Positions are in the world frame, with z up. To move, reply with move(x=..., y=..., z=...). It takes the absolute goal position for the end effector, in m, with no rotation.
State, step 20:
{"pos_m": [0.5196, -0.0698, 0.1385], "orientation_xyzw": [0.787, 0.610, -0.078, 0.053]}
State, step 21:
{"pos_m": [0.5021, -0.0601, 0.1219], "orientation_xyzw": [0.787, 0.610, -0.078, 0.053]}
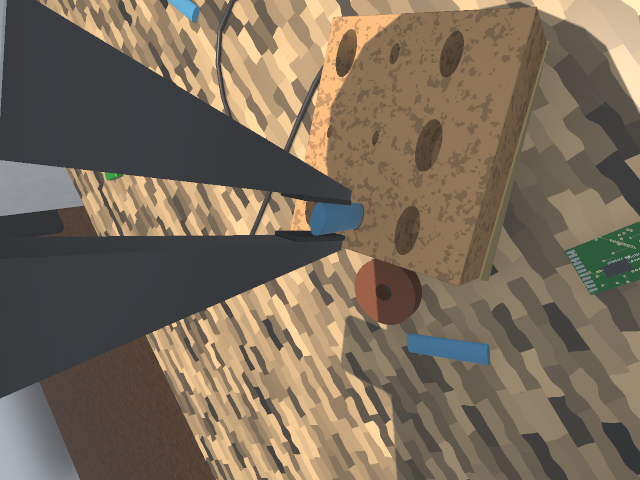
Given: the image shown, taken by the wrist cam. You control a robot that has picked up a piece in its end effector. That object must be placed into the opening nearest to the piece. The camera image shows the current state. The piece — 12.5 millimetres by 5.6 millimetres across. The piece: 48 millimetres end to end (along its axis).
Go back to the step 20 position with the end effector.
move(x=0.5196, y=-0.0698, z=0.1385)
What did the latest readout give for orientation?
[0.787, 0.610, -0.078, 0.053]
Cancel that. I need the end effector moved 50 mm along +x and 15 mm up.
move(x=0.5521, y=-0.0601, z=0.1369)
